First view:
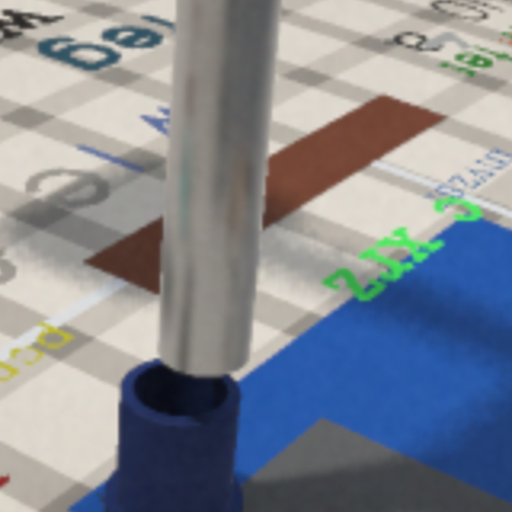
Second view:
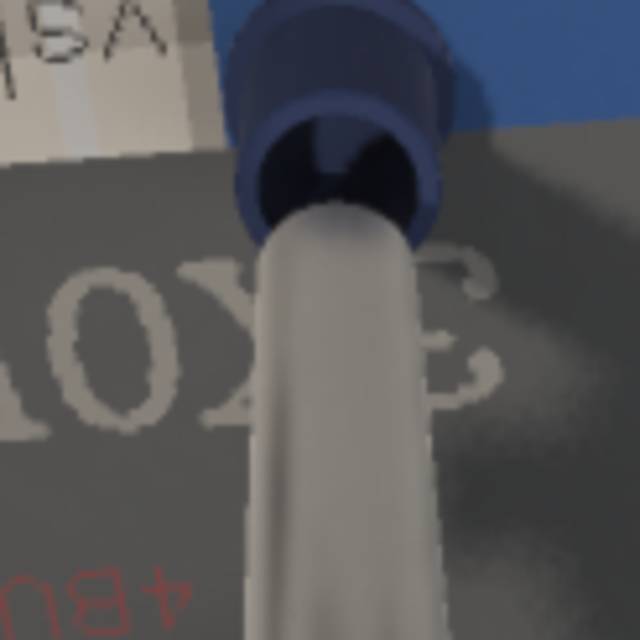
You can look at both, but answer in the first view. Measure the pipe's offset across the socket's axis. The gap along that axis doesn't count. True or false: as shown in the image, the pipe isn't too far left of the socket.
True

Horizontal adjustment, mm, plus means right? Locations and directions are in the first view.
-3 mm

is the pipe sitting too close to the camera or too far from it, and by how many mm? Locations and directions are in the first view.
too close to the camera, 3 mm

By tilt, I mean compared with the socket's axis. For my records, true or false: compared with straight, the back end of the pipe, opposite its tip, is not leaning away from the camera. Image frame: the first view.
False
